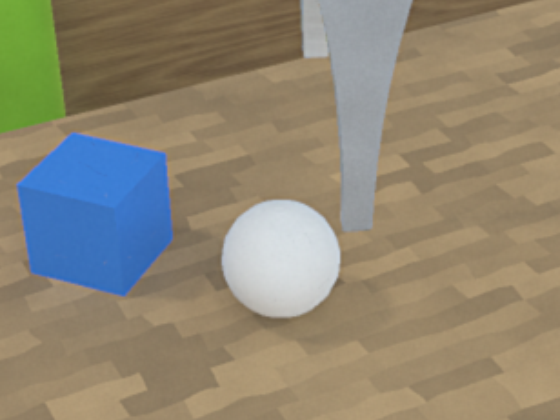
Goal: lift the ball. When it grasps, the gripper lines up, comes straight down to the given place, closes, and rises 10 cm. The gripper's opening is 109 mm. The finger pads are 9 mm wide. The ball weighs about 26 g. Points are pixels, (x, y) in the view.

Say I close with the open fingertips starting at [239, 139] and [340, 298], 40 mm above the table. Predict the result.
It slips out of the fingers as they lift.
